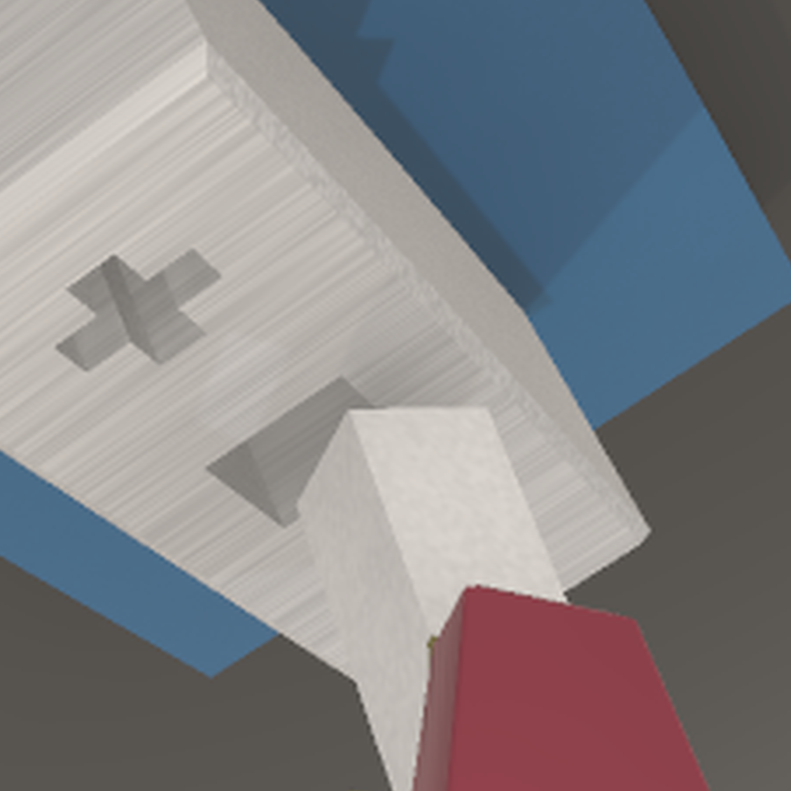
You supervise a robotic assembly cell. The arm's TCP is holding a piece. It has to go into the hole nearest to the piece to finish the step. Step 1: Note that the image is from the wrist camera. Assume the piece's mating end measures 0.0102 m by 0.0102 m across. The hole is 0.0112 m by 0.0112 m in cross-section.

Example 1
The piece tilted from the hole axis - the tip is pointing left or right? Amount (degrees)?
Right, 4.9°
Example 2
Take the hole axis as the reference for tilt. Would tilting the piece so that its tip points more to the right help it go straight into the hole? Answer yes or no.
no
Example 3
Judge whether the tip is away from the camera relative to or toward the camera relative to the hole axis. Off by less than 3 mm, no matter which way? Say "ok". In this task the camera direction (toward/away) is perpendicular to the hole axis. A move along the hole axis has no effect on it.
ok
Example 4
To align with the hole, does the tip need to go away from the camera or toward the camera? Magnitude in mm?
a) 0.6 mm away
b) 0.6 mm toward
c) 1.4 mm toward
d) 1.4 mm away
d
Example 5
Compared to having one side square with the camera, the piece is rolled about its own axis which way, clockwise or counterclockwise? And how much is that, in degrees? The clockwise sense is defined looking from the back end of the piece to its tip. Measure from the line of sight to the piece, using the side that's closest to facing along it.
Clockwise, 33.5°
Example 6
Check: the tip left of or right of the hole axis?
Right
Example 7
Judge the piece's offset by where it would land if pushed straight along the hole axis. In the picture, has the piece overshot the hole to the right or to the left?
It has overshot to the right.
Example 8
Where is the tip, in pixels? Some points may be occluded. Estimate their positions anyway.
[390, 457]
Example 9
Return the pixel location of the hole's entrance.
[311, 455]
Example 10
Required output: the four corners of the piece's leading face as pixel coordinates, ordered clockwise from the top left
[348, 408], [487, 408], [429, 500], [296, 504]
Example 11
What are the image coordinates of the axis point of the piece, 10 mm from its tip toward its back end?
[437, 581]
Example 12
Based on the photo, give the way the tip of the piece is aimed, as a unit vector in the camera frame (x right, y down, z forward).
[-0.29, -0.81, 0.51]
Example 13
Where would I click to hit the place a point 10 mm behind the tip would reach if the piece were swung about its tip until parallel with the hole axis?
[448, 574]
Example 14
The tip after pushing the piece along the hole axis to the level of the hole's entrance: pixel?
[369, 414]
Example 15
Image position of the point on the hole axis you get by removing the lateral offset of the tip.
[331, 498]
